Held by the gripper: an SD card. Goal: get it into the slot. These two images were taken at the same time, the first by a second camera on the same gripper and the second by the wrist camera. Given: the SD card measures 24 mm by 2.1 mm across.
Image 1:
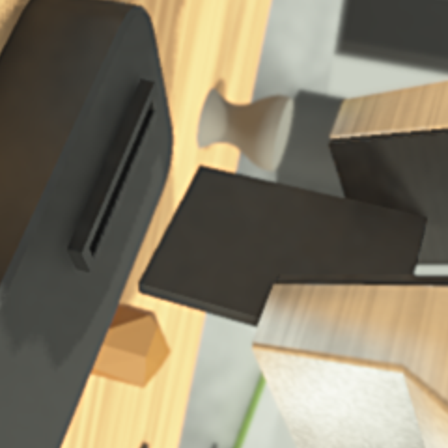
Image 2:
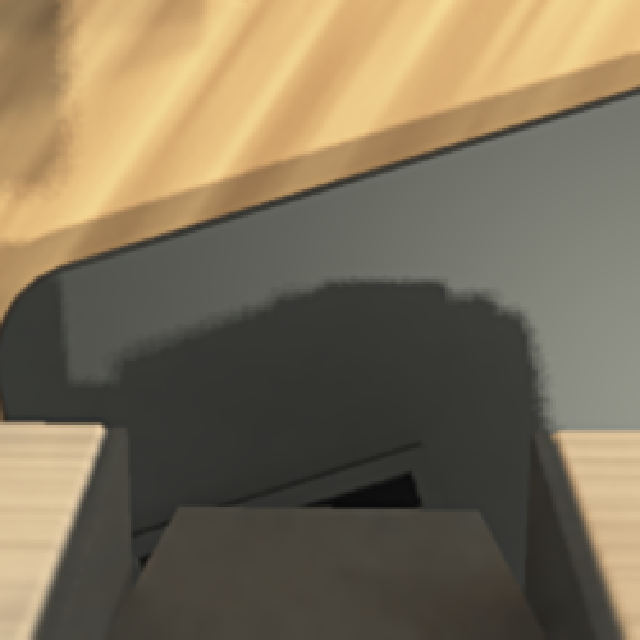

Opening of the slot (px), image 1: x=124, y=175
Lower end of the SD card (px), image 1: x=170, y=224
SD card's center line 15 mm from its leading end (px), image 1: x=277, y=252
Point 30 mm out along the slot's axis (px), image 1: x=339, y=227
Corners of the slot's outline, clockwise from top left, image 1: x=152, y=98, x=155, y=110, x=94, y=257, x=89, y=247
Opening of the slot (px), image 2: x=280, y=533
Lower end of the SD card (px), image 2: x=328, y=522
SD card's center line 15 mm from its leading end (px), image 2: x=327, y=577
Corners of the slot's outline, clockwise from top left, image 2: x=137, y=559, x=411, y=472, x=422, y=507, x=146, y=595
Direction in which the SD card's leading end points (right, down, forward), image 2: [0.02, 0.18, 0.98]
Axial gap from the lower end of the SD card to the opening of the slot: 8.3 mm
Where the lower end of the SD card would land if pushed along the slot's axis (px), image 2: x=328, y=497
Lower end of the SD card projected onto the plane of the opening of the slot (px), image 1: x=113, y=210
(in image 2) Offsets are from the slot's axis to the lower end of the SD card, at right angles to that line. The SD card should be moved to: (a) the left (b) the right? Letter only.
a
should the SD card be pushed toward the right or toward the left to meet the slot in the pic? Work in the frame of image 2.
toward the left
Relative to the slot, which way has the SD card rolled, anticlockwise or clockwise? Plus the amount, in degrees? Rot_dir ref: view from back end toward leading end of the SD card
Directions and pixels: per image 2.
Clockwise, 17 deg
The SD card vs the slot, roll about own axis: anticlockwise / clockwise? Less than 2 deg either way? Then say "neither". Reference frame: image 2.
Clockwise
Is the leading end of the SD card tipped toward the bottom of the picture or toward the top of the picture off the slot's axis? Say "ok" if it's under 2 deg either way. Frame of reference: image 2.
ok
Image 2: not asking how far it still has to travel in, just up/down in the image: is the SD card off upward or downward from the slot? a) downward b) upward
b
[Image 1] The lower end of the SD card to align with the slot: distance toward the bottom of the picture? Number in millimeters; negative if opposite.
-5.1
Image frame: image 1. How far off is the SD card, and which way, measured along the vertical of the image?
5.1 mm toward the bottom
